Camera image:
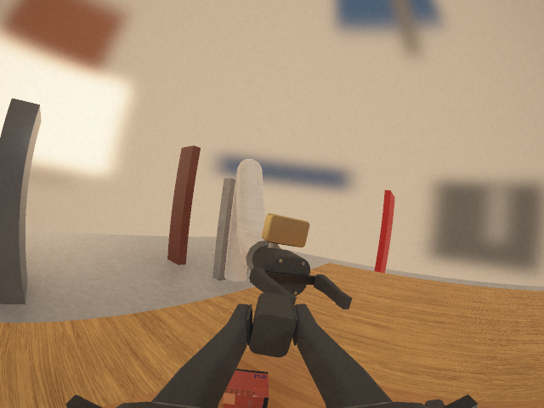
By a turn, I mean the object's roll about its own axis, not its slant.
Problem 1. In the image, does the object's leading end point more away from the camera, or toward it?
Away
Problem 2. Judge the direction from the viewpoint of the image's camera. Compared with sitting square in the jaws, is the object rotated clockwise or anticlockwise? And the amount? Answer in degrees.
Clockwise, 12°
